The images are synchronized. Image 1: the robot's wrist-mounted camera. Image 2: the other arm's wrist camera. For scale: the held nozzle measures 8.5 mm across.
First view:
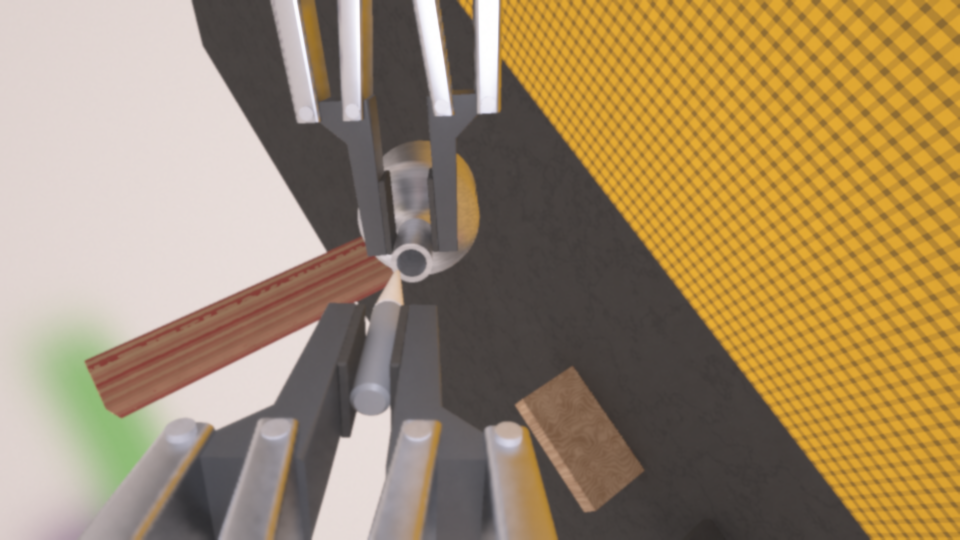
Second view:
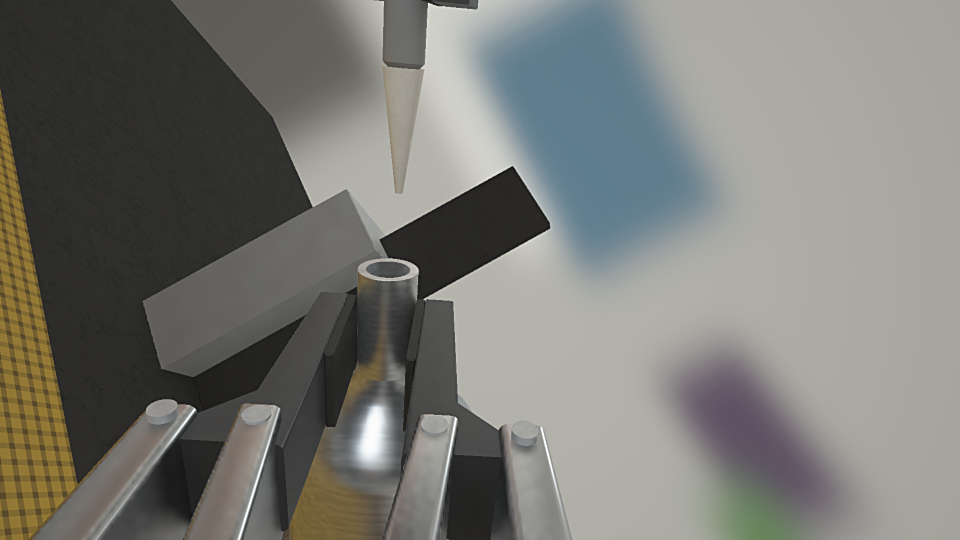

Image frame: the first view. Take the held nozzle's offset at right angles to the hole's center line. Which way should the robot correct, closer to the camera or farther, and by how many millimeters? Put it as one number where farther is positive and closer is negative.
+5.2 mm
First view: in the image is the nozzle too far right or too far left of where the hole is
too far left
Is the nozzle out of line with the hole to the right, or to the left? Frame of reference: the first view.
left
